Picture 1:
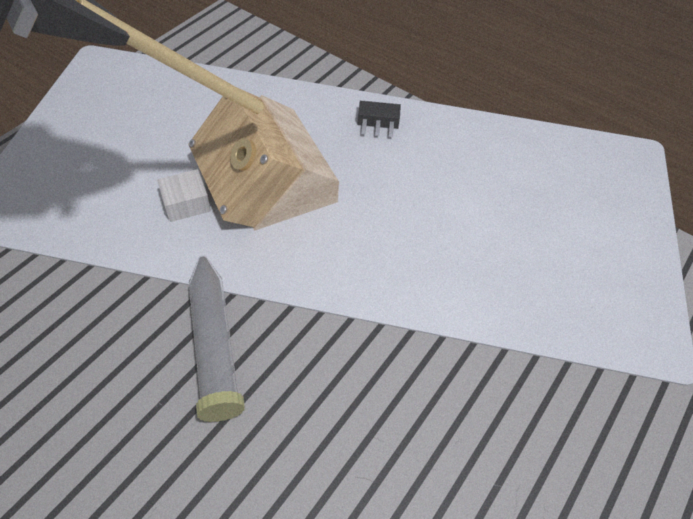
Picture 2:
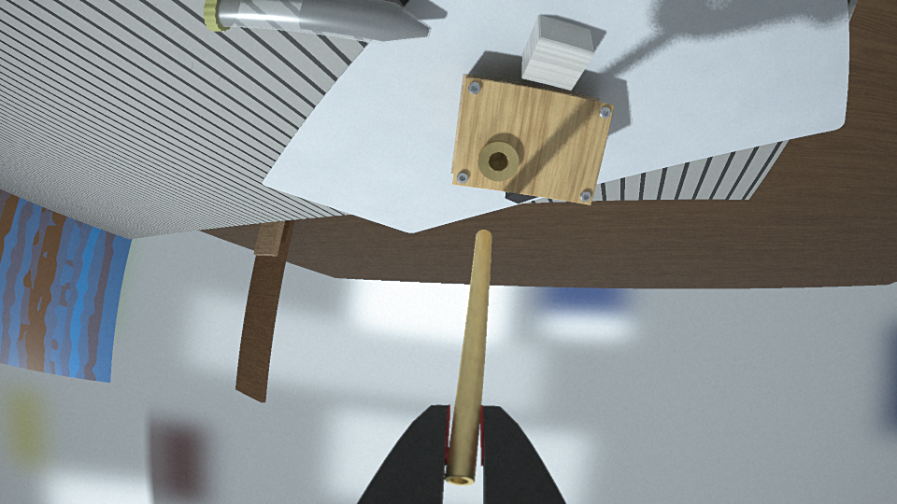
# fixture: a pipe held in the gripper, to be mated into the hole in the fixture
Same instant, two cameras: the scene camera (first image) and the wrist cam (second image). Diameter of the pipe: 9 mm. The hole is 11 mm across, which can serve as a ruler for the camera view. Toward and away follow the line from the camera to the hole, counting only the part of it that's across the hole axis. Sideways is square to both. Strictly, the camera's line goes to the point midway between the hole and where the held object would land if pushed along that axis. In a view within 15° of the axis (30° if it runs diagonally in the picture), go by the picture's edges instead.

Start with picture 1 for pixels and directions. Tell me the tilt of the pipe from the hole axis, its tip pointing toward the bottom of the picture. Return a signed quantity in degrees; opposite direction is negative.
4
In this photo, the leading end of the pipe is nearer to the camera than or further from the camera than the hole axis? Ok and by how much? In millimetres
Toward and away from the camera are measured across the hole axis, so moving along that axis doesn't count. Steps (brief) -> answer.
Picture 1: tip at [258, 107], hole at [240, 153]
Picture 2: tip at [483, 236], hole at [498, 161]
Let g be the gap along the axis, d the offset away from picture 1's camera, and s the offset downward in picture 1
s ≈ -34.0 mm
In picture 1 it looks -1.7 mm out along the axis: 0.8 g + 0.6 d + 0.03 s = -1.7
In picture 2 it looks -20.5 mm across the axis (right is positive): 1.0 d - 0.02 s = -20.5
Solving: g = 15.0 mm, d = -21.2 mm
Answer: 21.2 mm nearer
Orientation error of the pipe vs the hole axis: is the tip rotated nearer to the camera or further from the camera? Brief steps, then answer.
If it were straight, the pipe would be seen about 53° from end-on
It's seen about 47° from end-on
Its tail end leans 53 - 47 = 6° nearer to the camera, so its tip points further from the camera
Answer: Further
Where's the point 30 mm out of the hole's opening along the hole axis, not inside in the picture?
[207, 142]
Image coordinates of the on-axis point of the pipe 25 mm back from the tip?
[232, 93]
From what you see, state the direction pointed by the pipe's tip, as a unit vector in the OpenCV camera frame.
[0.54, 0.17, 0.83]
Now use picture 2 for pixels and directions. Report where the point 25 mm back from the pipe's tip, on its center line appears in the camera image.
[481, 262]
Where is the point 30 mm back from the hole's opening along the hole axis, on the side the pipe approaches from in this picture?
[503, 176]
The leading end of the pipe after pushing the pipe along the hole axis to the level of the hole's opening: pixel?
[483, 225]
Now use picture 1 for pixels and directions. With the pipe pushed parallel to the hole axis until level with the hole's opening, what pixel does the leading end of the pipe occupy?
[274, 114]
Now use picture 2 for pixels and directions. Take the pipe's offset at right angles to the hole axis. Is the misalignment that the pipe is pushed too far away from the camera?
Yes
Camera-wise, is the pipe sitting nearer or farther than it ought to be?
farther
